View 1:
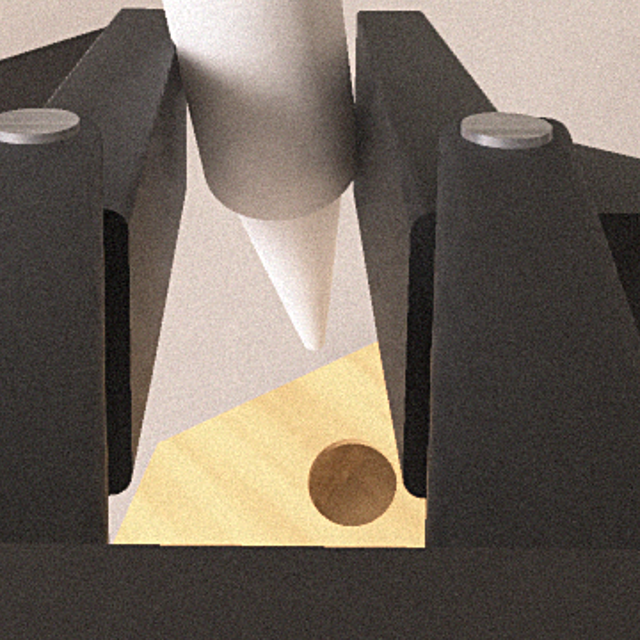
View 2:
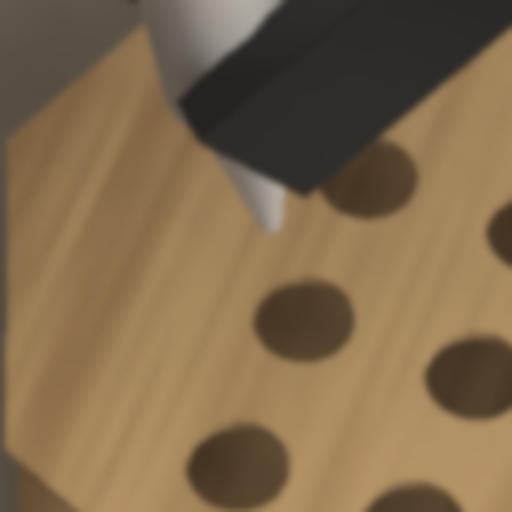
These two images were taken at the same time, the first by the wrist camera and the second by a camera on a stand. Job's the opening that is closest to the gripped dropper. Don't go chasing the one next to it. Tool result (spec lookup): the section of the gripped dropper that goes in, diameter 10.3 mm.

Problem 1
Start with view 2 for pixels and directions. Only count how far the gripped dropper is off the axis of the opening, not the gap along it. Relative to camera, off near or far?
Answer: Far

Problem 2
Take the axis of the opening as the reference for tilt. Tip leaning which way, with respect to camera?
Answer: Away from the camera.

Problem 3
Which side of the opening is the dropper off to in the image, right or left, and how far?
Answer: Right, 3.2 mm

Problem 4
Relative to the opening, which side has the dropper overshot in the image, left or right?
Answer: Right

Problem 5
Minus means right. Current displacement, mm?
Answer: -3.2 mm

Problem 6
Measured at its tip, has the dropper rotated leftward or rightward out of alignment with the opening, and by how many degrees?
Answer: Rightward, 7°

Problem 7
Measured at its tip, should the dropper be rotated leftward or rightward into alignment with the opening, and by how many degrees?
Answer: Leftward, 7°

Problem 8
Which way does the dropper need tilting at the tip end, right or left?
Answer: Left
